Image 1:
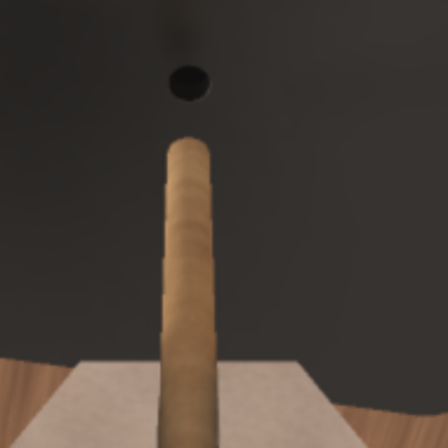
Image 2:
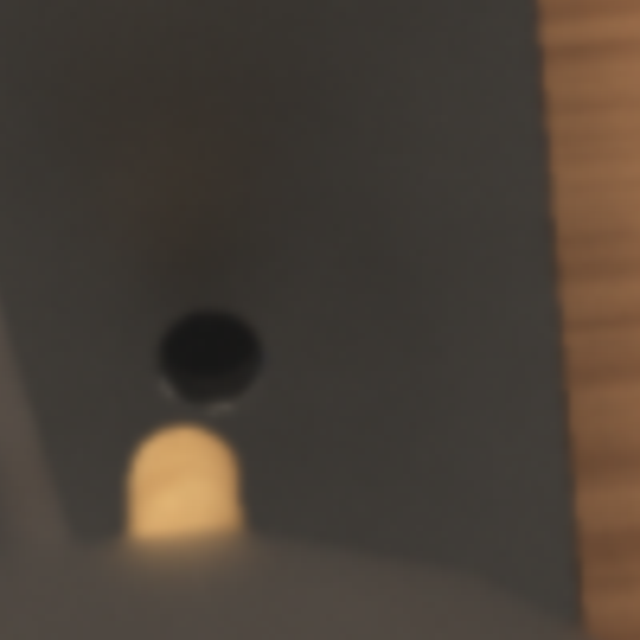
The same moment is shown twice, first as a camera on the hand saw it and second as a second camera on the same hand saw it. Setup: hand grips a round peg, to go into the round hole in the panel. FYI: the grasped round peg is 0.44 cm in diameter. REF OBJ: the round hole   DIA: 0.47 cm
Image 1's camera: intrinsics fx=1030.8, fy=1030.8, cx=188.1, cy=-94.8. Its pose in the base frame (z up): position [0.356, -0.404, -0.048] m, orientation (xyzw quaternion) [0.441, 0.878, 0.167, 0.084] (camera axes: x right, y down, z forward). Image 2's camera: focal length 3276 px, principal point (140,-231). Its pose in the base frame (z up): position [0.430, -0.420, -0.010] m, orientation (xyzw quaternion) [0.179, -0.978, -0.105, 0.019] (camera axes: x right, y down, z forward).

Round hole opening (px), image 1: (189,84)
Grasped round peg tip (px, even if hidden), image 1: (188,153)
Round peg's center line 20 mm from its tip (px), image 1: (188,289)
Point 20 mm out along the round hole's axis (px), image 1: (189,193)
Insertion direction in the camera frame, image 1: [0.00, -0.37, 0.93]
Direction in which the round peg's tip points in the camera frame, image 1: [0.00, -0.37, 0.93]
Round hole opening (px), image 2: (210,360)
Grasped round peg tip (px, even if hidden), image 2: (184,473)
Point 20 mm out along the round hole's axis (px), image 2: (220,557)
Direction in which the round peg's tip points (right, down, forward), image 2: [0.00, -0.21, 0.98]
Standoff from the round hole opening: 11.5 mm
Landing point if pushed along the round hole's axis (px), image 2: (181,367)
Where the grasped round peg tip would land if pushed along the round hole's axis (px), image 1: (188,94)
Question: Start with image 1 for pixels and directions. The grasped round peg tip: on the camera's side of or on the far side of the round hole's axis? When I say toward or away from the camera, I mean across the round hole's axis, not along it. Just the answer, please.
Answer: Far side
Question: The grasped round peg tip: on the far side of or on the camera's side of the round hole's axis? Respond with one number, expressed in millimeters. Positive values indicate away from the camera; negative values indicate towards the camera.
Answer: 1.4
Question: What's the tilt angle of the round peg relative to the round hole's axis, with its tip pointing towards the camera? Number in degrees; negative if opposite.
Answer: 0
